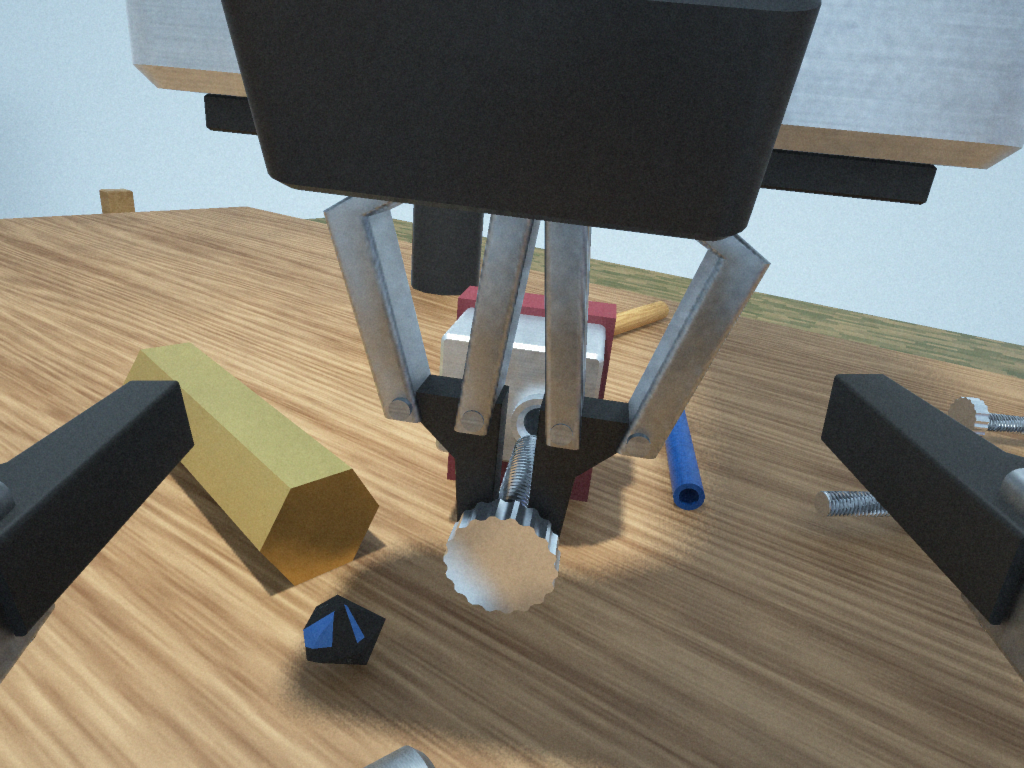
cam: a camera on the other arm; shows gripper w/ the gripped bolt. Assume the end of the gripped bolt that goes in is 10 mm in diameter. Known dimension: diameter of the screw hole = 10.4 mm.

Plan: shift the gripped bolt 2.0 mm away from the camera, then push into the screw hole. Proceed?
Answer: Yes. It's already straight, so go ahead.
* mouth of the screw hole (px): [539, 425]
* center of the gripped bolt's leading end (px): [531, 449]
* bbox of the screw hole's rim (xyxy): [522, 410, 555, 440]
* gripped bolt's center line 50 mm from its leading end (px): [502, 556]
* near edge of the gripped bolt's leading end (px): [535, 435]
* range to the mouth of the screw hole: 20.1 cm
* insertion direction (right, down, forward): [0.16, -0.36, 0.92]
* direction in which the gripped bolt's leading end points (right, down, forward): [0.15, -0.35, 0.92]
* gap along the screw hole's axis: 20.8 mm
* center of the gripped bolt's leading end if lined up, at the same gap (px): [530, 456]
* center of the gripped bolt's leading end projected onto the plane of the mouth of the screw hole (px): [539, 419]
